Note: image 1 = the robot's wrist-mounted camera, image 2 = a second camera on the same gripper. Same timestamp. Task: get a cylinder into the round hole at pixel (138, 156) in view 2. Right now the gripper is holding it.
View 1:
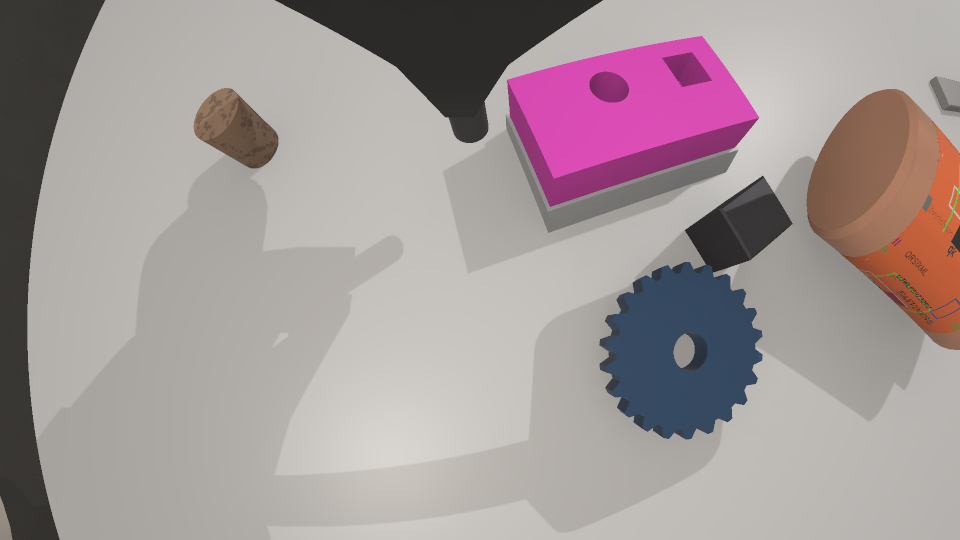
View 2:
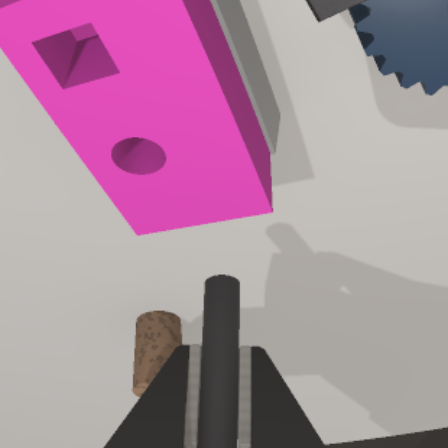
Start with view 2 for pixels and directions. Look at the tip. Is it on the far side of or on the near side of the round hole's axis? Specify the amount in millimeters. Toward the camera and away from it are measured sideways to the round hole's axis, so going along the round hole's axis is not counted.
Far side, 32.5 mm
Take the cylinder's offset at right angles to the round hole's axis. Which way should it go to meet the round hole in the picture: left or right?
Left
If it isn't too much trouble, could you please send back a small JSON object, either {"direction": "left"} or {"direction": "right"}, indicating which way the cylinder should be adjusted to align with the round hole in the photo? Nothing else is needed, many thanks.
{"direction": "left"}
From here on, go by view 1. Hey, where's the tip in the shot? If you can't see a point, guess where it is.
(470, 127)
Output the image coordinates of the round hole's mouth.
(609, 86)
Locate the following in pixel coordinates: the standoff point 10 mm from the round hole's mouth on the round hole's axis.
(615, 60)
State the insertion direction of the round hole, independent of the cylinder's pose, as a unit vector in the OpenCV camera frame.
[0.11, 0.23, 0.97]
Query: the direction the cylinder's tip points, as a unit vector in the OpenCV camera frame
[0.11, 0.23, 0.97]
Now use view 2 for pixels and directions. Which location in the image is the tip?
(222, 283)
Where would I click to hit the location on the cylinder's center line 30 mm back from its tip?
(218, 413)
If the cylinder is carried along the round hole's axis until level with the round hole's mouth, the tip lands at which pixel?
(222, 258)
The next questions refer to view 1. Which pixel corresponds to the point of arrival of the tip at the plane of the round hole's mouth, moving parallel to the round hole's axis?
(474, 143)
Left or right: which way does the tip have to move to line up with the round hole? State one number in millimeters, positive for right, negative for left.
+31.7
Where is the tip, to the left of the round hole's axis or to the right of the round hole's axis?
Left
